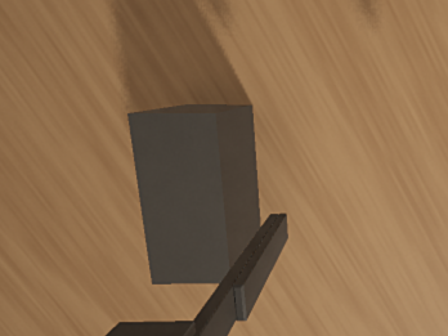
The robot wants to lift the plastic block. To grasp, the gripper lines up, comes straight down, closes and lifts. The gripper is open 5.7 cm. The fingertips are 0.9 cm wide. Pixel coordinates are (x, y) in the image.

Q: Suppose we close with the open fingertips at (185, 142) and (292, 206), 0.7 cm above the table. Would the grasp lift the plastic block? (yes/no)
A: no
